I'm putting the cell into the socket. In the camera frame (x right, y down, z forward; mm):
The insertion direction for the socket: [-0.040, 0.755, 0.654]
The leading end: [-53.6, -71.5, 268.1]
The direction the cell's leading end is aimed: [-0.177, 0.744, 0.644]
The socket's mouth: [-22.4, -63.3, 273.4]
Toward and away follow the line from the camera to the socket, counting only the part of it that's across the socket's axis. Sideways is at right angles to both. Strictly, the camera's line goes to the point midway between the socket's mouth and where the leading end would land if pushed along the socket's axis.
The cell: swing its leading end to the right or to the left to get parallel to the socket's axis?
right

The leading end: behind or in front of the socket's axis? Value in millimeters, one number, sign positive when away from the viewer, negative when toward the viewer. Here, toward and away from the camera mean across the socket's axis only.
5.4

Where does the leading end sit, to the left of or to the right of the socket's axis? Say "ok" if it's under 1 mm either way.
left
